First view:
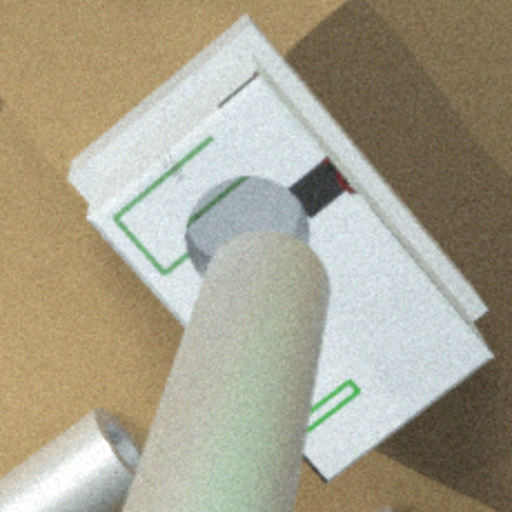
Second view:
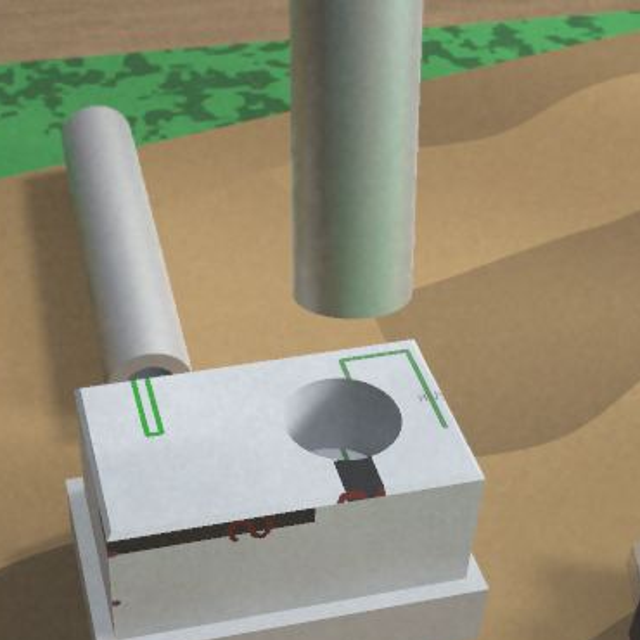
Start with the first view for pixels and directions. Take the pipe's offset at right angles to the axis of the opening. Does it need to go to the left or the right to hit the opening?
left

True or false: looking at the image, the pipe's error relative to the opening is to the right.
True

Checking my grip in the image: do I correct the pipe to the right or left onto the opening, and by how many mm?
Left, 1.2 mm

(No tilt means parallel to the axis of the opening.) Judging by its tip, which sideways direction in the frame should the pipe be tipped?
Left

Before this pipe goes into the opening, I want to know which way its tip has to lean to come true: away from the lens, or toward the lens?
Away from the lens

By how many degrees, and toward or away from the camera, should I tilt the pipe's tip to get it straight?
5 degrees, away from the camera.
